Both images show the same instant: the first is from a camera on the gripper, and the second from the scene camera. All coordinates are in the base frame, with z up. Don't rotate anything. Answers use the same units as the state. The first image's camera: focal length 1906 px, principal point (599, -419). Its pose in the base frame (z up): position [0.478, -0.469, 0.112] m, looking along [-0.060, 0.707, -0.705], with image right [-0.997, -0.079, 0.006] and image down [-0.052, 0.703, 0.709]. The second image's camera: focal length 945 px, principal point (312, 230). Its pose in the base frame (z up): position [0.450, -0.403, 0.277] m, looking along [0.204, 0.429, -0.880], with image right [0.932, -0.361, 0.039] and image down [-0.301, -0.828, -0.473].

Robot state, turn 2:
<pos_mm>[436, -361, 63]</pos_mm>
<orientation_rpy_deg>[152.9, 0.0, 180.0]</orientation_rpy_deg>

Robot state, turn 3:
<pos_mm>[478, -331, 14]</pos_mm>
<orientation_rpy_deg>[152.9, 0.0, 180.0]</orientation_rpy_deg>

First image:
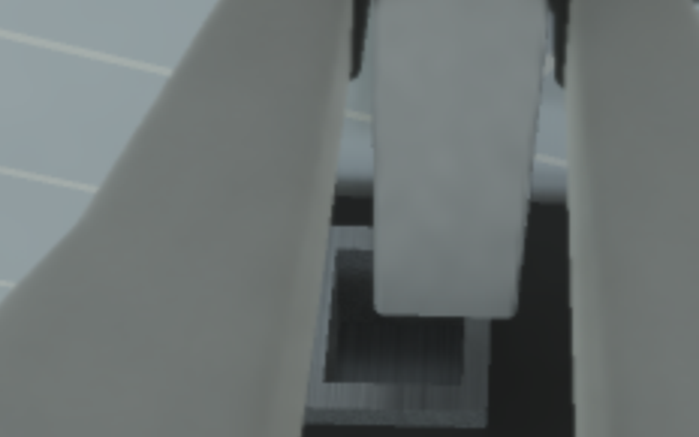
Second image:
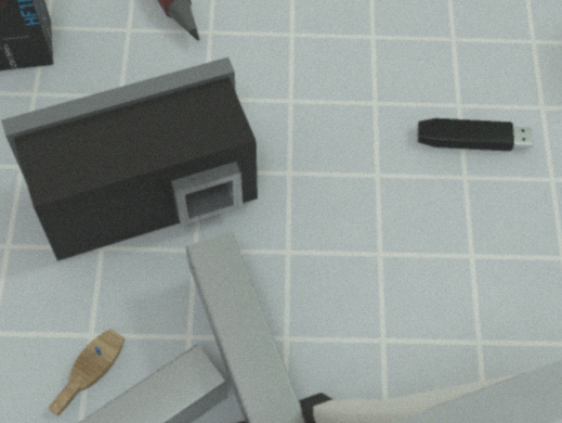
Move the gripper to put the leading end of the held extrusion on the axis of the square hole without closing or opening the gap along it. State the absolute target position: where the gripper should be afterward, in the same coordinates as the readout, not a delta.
[483, -331, 14]
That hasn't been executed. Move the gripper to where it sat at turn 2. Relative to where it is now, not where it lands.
[-42, -30, 49]
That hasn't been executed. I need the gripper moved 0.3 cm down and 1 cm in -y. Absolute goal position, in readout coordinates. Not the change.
[478, -341, 11]
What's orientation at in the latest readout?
[152.9, 0.0, 180.0]
